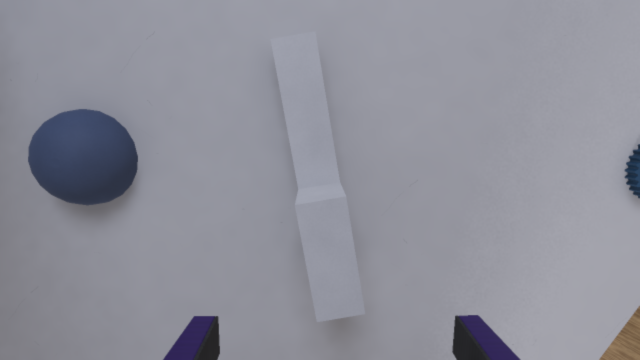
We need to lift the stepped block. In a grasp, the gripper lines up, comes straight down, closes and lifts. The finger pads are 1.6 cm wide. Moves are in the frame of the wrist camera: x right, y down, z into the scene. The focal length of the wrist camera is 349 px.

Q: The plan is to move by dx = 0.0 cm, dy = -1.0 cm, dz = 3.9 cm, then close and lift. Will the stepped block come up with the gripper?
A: Yes
